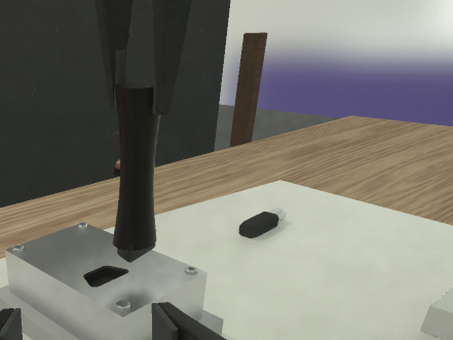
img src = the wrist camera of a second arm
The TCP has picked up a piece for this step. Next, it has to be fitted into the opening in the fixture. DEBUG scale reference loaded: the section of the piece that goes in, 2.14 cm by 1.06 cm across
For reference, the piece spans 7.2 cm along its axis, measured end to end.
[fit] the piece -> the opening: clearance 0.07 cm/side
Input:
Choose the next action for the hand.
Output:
Turn the piece 9 deg clockwise, as seen from its back end. Shift the piece 14 mm left and 4 mm farther from the camera. Then push it straight in.
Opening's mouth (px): [103, 274]
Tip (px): [134, 251]
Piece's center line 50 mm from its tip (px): [138, 142]
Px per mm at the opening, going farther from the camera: 1.0
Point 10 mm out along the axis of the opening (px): [103, 256]
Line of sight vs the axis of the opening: 62 deg
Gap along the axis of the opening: 14 mm
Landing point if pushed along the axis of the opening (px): [133, 279]
